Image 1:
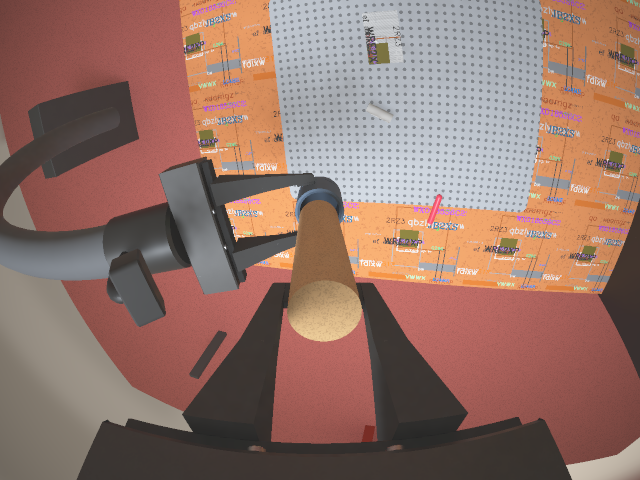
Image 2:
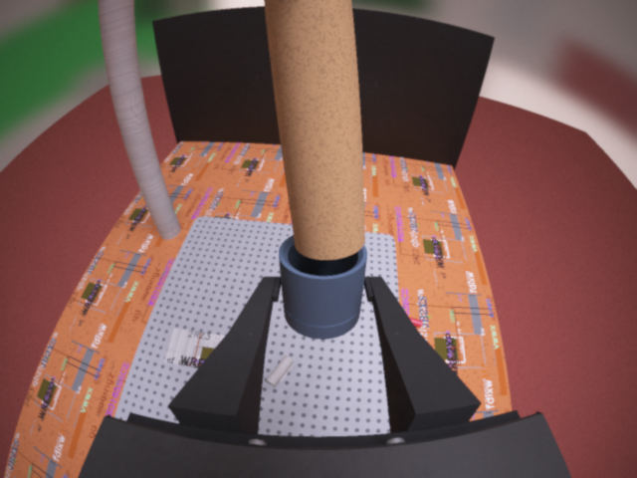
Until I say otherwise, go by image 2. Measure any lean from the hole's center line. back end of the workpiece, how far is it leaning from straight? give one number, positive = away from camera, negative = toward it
+2°

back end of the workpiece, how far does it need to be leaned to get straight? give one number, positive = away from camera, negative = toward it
-2°

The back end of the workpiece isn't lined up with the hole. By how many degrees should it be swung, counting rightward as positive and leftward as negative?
+6°

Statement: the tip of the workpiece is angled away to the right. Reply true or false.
true

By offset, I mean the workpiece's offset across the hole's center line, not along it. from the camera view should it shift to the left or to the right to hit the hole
to the left
